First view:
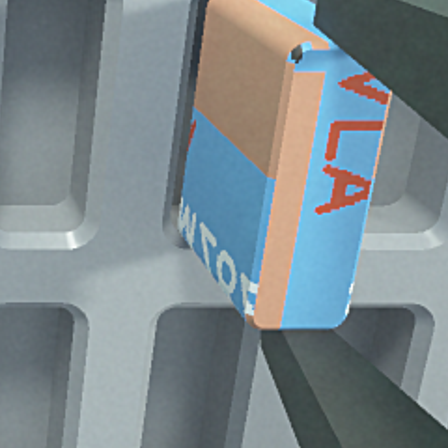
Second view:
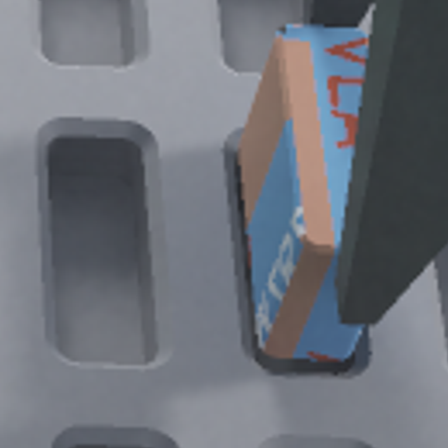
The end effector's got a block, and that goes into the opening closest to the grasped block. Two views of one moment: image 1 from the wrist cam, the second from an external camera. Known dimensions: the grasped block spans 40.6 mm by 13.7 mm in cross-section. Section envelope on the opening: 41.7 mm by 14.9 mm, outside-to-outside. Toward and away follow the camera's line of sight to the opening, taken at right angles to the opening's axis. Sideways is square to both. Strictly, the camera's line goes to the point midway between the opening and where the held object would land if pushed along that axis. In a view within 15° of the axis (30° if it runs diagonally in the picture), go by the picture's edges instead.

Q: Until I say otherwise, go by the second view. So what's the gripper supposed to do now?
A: It's lined up and straight, so push it straight in.
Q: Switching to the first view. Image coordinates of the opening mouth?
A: [236, 117]
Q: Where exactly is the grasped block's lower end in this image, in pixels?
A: [234, 117]
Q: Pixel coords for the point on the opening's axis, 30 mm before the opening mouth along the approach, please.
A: [330, 201]
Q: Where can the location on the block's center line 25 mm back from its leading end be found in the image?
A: [310, 185]
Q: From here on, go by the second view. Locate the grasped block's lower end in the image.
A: [293, 247]
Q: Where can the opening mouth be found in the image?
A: [295, 248]
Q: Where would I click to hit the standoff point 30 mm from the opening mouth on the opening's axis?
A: [342, 125]
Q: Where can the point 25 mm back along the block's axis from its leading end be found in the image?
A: [331, 146]
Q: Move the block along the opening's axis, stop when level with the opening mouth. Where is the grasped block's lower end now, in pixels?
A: [292, 248]
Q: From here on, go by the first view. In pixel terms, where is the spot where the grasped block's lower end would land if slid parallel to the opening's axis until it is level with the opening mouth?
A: [234, 117]
